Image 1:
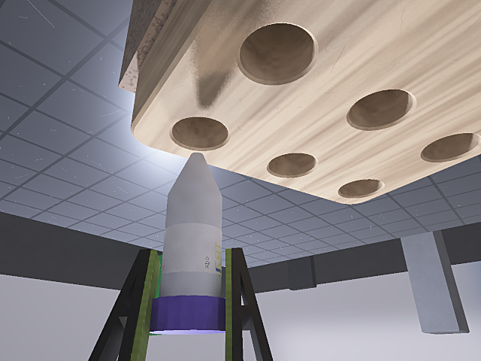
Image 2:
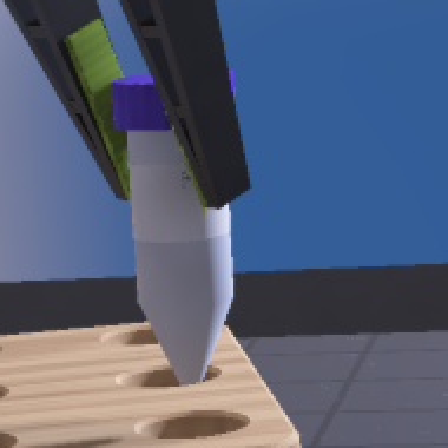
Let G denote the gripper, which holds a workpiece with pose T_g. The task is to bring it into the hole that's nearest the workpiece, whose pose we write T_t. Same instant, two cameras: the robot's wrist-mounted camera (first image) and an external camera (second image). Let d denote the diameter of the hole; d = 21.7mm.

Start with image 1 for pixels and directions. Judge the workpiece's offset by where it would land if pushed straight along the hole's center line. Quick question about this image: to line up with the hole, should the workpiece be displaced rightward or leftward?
It should be displaced rightward.
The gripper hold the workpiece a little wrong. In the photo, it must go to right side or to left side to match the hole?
Right side
